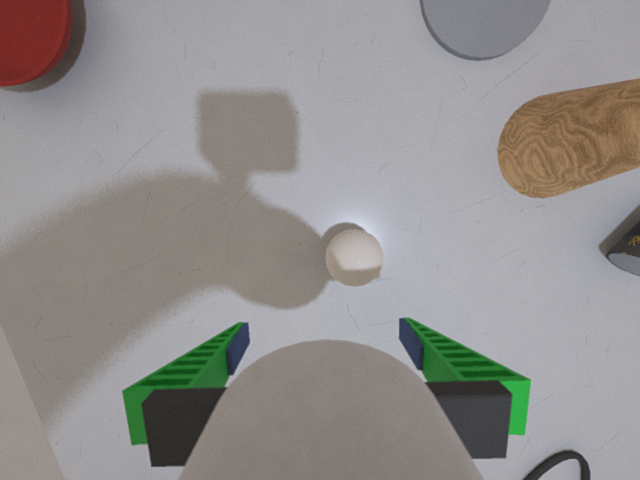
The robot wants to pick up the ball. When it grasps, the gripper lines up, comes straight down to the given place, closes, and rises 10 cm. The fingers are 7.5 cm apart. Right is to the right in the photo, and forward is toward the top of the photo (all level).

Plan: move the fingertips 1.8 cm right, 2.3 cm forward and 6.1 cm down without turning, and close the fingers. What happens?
It's held firmly, and lifts cleanly.

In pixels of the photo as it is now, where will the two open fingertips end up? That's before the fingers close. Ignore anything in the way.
(297, 260) and (396, 257)
